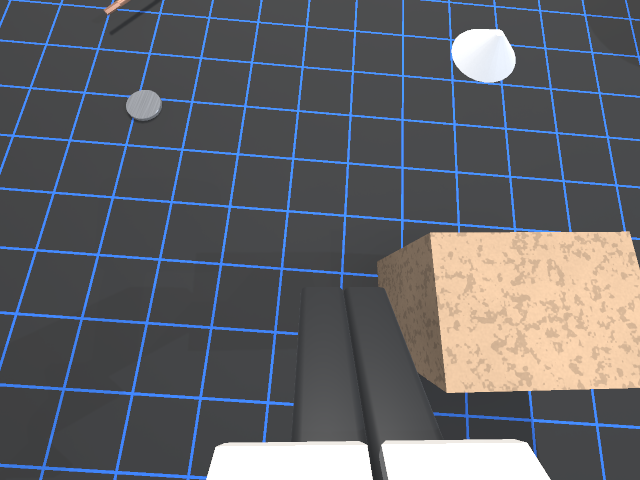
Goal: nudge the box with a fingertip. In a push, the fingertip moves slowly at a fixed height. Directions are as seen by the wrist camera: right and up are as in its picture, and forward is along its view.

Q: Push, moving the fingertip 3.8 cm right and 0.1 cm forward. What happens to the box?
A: It slides along with almost no turn.

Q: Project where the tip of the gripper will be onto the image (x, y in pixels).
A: (456, 304)

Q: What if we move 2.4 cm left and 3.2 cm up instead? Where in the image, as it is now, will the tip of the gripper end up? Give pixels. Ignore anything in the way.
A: (269, 208)

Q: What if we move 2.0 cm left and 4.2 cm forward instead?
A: (292, 284)

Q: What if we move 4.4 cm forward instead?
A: (334, 284)

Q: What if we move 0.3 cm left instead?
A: (332, 306)

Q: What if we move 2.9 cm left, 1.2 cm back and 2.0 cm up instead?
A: (243, 247)

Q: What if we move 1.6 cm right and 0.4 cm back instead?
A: (393, 309)
